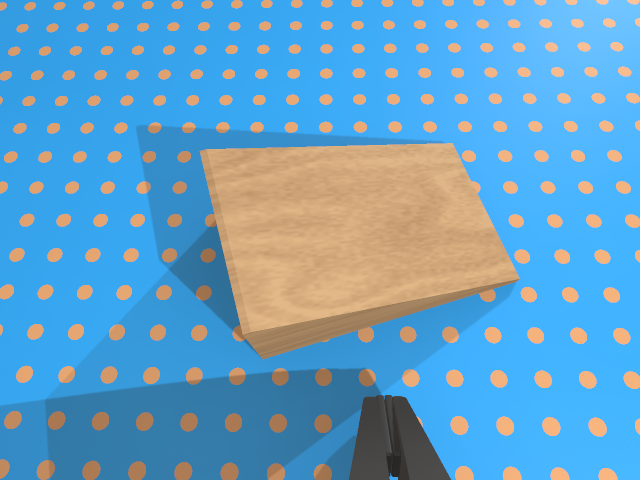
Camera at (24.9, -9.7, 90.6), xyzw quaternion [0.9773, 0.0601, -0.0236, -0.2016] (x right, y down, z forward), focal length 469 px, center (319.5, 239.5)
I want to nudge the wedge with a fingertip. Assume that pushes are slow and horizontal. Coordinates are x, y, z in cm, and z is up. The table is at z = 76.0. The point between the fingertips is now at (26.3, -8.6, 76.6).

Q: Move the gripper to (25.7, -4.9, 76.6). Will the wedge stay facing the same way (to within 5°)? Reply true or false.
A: false
